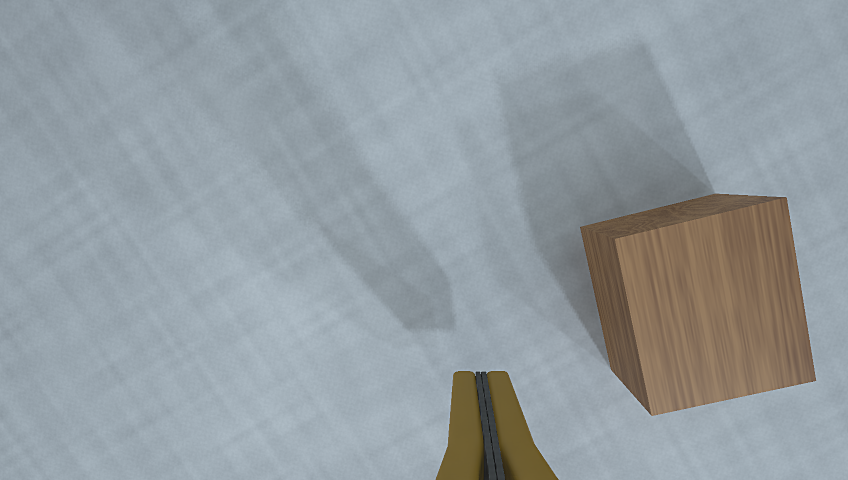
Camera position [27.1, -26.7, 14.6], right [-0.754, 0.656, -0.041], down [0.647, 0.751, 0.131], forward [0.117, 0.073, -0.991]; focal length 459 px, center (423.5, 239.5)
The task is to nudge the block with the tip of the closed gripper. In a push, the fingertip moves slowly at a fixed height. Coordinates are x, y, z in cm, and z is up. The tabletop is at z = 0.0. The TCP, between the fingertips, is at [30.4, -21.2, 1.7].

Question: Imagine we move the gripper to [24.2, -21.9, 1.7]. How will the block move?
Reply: It slides, and turns clockwise by about 30° (seen from above).

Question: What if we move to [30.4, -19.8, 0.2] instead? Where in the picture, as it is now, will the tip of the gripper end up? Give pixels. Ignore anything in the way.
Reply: [504, 404]
